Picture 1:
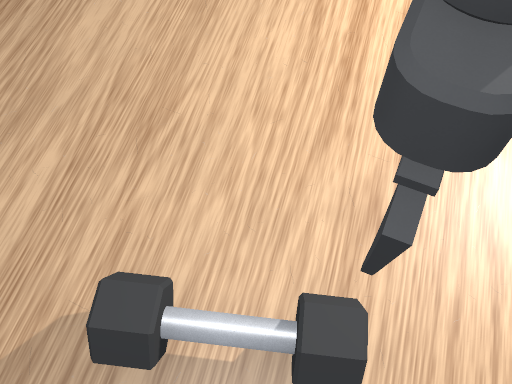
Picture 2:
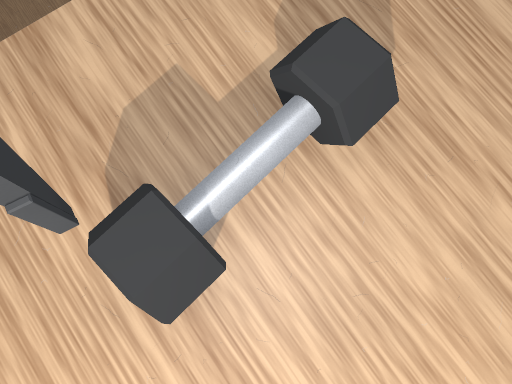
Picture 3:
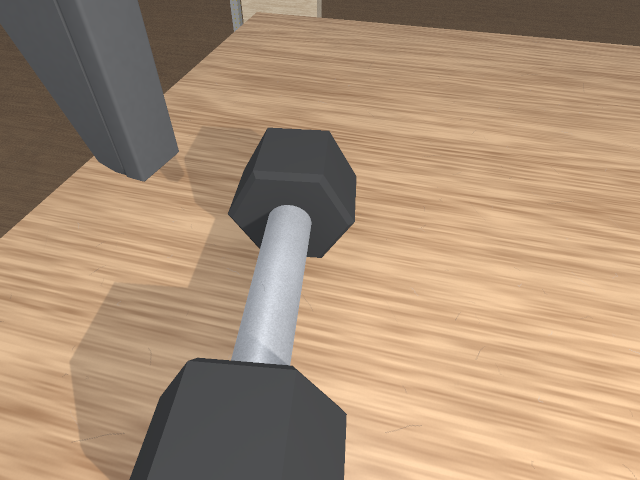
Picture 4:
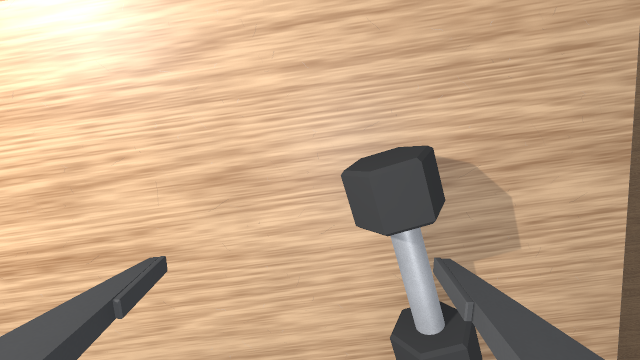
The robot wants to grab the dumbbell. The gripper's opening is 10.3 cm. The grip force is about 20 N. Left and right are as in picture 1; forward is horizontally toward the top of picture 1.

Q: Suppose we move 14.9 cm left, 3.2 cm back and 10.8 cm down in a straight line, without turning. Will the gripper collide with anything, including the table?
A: No.
